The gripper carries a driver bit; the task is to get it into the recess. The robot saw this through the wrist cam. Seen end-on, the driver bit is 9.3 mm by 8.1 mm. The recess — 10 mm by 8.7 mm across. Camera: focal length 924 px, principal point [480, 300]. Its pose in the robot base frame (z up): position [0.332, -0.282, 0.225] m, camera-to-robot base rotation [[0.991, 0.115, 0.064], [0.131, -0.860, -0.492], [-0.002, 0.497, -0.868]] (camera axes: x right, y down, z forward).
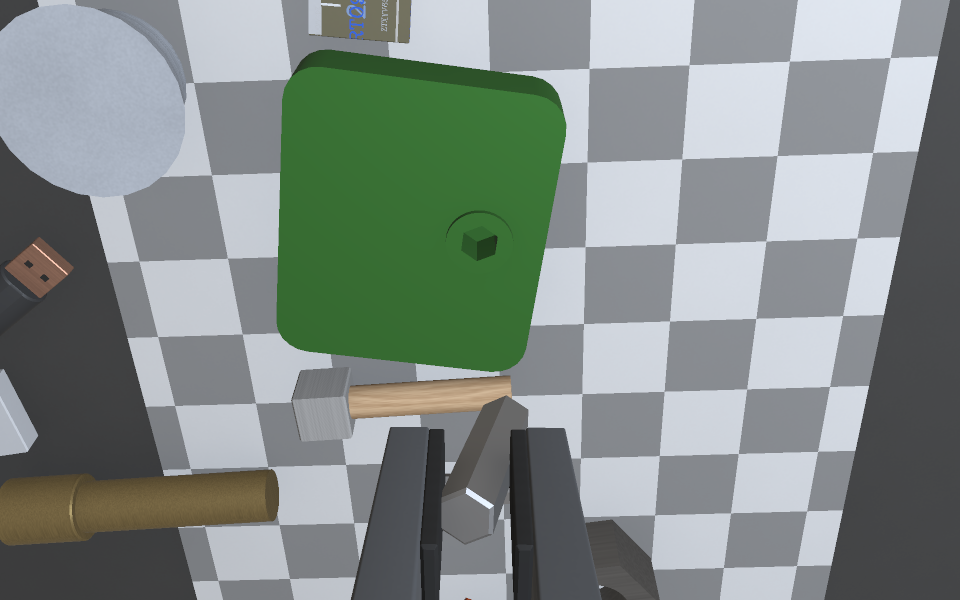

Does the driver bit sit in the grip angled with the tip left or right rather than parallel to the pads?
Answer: right
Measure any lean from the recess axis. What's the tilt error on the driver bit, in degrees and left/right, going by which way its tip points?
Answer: 11° right
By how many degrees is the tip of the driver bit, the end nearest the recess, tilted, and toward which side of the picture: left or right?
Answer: 11° to the right
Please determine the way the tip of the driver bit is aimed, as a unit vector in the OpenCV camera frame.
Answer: [0.19, -0.29, 0.94]
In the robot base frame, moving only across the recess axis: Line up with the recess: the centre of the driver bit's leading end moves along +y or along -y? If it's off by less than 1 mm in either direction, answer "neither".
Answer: -y
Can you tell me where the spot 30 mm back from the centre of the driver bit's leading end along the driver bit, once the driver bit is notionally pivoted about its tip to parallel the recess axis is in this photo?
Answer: [510, 539]
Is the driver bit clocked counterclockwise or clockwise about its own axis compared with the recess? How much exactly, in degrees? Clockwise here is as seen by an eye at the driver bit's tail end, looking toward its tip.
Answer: counterclockwise, 7°
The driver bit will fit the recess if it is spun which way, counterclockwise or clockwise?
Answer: clockwise
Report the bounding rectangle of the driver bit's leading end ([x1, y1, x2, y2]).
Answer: [486, 398, 525, 437]
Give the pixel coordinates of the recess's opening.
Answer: [479, 243]
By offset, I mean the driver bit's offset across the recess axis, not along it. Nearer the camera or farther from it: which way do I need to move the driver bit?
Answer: Farther from it.
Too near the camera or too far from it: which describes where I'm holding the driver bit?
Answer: Too near the camera.
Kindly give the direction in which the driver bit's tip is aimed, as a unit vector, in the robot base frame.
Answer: [0.22, -0.19, -0.96]
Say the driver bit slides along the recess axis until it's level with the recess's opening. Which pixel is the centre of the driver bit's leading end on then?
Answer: [499, 233]
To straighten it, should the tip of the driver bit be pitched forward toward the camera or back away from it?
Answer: The tip should be pitched forward toward the camera.
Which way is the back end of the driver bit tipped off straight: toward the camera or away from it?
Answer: The back end is tipped toward the camera.
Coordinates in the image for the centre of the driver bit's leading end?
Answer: [506, 418]
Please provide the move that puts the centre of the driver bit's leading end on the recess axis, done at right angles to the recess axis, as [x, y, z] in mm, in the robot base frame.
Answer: [-4.5, -3.5, 0.0]
